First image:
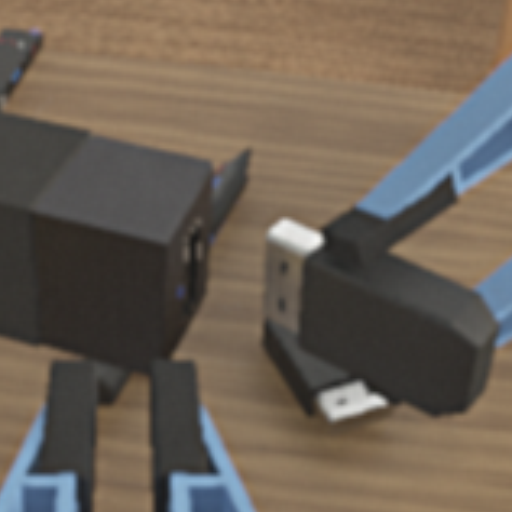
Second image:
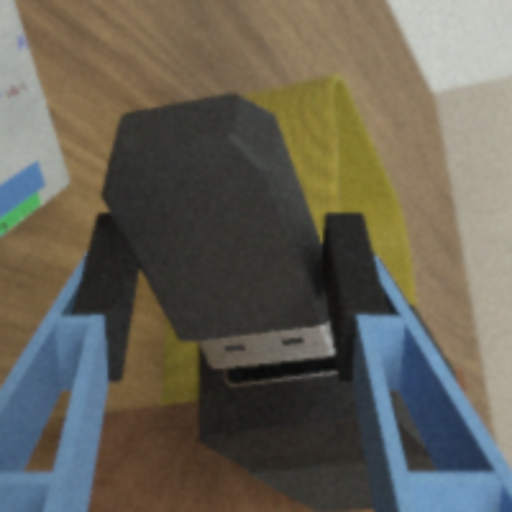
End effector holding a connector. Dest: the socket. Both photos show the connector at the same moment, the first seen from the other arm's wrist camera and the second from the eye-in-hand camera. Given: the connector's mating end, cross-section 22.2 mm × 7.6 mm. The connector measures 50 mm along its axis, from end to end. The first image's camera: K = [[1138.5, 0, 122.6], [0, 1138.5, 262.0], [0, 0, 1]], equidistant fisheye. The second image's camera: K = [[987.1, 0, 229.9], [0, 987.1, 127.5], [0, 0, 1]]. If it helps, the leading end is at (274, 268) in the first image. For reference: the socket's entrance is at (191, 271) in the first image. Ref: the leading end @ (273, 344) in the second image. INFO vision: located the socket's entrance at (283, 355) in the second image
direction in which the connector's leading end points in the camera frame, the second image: [0.30, 0.74, 0.60]
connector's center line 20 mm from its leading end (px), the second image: (238, 266)
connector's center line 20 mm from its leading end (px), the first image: (354, 306)
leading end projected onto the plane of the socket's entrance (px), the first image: (197, 248)
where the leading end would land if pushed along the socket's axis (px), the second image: (303, 372)

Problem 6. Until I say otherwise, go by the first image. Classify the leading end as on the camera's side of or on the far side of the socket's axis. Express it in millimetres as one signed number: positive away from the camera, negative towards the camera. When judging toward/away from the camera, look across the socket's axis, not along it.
0.3
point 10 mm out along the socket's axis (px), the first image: (235, 283)
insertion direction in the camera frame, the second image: [0.36, 0.47, 0.81]
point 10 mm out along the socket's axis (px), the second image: (266, 339)

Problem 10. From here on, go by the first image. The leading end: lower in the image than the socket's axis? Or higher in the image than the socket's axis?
higher

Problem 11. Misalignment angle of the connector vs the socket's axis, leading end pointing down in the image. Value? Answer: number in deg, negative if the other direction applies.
-11

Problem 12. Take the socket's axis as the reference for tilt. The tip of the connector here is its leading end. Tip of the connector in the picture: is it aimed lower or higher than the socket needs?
higher

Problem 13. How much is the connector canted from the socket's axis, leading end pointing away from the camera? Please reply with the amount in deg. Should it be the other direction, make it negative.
17
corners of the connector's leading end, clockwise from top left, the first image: (264, 233), (286, 216), (282, 299), (261, 317)
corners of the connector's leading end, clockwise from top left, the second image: (213, 333), (338, 318), (338, 356), (208, 370)
